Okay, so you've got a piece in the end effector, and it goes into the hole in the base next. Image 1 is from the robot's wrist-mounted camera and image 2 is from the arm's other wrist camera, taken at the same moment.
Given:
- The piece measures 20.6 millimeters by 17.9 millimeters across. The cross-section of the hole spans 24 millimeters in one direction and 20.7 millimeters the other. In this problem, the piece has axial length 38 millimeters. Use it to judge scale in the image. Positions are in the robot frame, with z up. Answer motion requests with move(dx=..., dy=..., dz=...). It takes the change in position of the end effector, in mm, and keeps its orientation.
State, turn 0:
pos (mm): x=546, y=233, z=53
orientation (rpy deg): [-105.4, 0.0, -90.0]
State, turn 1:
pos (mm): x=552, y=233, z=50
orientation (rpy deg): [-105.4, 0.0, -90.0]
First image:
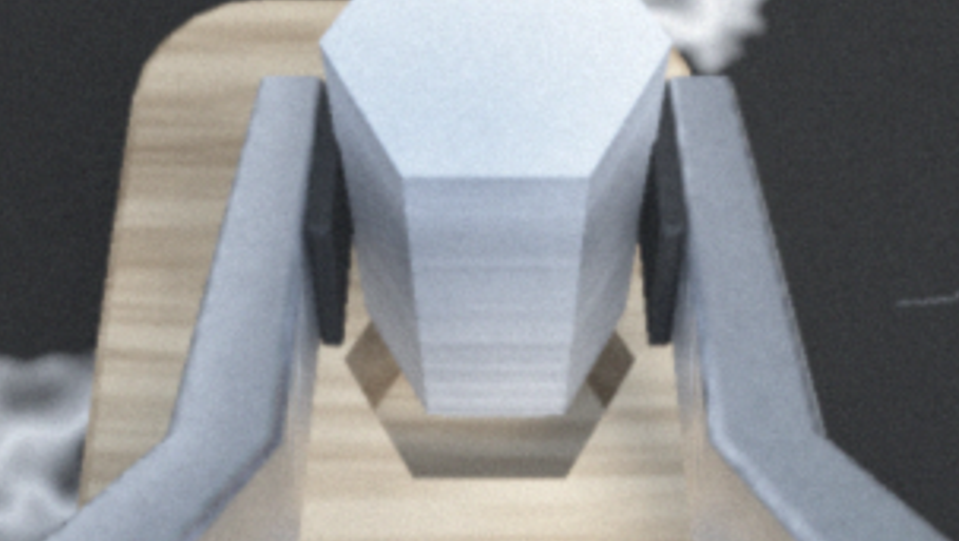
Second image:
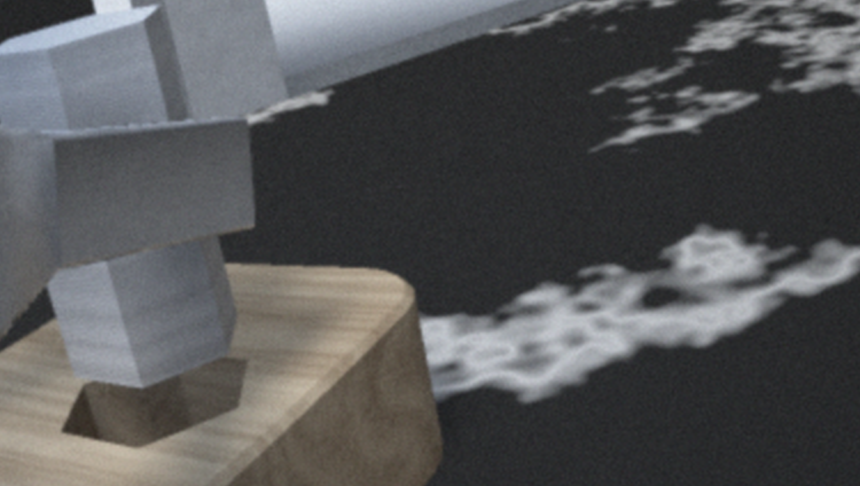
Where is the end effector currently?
x=552, y=233, z=50
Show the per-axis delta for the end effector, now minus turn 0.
x=6, y=0, z=-3
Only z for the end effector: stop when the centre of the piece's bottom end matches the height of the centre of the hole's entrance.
move(dx=0, dy=0, dz=-6)
